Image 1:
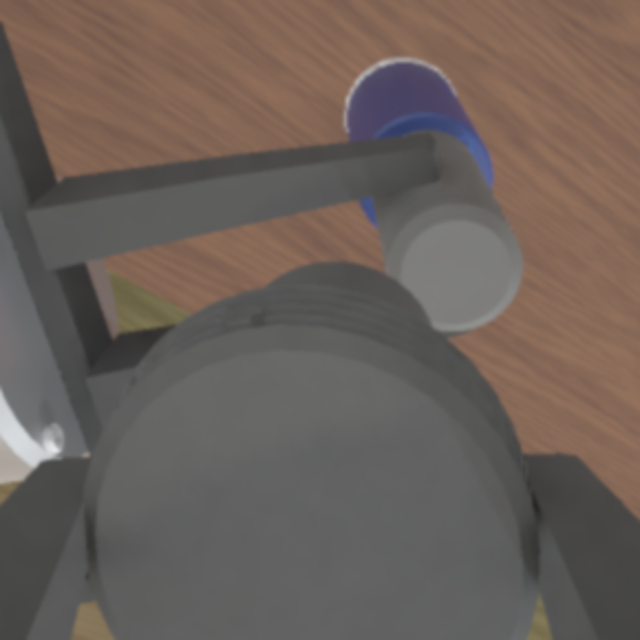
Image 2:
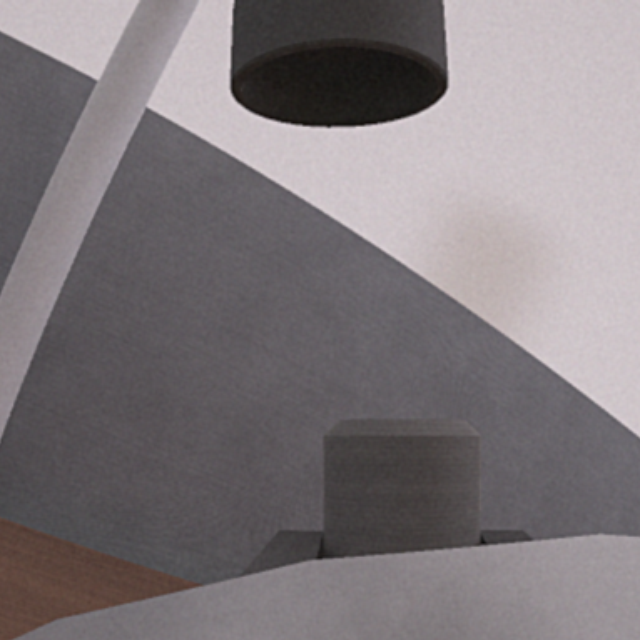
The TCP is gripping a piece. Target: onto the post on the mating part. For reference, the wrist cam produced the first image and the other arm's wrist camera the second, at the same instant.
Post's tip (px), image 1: (456, 273)
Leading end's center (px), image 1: (336, 356)
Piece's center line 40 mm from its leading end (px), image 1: (311, 529)
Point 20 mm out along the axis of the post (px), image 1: (473, 322)
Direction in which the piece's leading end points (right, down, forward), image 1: [0.09, -0.33, 0.94]
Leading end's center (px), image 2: (339, 90)
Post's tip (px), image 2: (402, 420)
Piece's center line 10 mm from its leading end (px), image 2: (338, 19)
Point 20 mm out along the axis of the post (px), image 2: (401, 271)
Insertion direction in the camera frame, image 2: [0.00, 1.00, 0.06]
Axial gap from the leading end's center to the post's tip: 3.76 cm
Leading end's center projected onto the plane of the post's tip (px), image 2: (336, 416)
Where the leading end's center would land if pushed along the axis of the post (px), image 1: (329, 256)
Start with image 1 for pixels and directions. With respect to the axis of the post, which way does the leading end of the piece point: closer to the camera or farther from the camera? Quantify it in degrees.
Farther, 1°
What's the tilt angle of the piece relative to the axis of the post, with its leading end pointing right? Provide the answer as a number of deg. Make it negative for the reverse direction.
5
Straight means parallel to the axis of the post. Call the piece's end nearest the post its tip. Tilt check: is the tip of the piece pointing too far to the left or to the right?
right
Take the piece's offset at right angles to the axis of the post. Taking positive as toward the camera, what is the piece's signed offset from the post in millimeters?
+6.7 mm
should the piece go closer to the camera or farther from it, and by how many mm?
farther from the camera, 6.7 mm
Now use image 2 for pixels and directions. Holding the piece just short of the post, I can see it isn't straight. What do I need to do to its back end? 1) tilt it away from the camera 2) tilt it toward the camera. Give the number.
1
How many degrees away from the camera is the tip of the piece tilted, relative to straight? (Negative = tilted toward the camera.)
4°
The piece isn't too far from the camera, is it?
No, it isn't.
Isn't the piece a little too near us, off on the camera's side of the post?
Yes
